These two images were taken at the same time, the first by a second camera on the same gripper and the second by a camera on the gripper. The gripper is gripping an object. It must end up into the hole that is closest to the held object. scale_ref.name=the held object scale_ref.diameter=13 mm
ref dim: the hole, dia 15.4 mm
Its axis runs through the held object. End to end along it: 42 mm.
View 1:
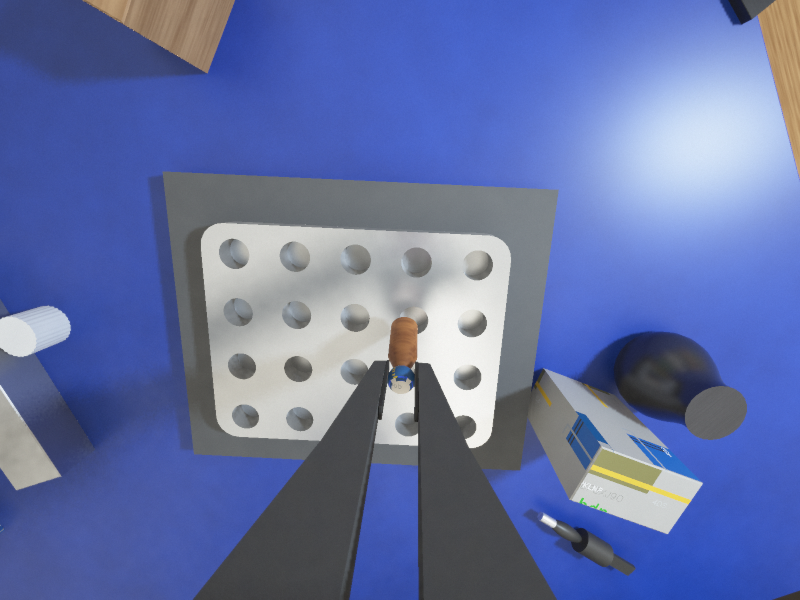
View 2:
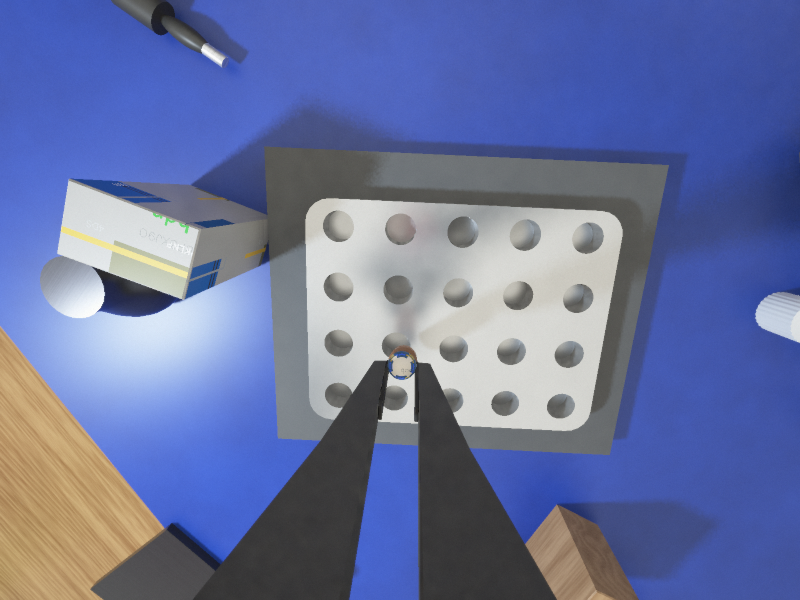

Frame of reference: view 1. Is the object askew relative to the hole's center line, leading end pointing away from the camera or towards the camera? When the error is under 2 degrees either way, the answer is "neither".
towards
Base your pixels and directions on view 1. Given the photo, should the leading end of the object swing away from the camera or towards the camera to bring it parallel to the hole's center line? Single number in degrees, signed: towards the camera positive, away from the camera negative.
-18.4
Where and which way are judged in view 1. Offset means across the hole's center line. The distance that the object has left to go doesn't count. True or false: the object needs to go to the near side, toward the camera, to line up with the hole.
False
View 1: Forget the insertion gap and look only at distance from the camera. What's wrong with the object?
Too close to the camera.
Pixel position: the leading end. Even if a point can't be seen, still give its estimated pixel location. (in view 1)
(404, 327)
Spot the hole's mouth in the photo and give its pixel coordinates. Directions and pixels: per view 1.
(413, 320)
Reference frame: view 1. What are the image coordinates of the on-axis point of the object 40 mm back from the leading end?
(400, 386)
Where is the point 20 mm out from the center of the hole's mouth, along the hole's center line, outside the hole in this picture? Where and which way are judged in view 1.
(413, 333)
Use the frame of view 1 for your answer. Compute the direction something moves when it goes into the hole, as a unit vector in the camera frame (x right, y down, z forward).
[0.02, -0.26, 0.97]
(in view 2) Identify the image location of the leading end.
(403, 358)
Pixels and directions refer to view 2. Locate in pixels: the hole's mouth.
(396, 346)
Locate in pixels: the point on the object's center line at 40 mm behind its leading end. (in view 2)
(401, 366)
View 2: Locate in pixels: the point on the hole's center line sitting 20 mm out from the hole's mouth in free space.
(394, 361)
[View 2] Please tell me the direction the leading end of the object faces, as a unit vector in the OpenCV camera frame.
[0.01, 0.06, 1.00]
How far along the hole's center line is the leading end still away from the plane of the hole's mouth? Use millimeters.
13.6 mm
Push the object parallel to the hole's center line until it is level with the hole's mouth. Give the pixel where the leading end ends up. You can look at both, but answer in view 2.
(404, 348)
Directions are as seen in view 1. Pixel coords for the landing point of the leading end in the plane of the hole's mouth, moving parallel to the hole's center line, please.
(405, 318)
